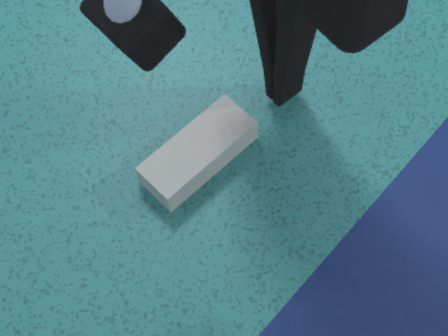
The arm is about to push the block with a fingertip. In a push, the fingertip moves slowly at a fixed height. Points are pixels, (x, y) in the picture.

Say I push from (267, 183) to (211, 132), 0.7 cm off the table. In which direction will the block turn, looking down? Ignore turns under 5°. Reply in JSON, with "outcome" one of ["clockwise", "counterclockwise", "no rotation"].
{"outcome": "counterclockwise"}
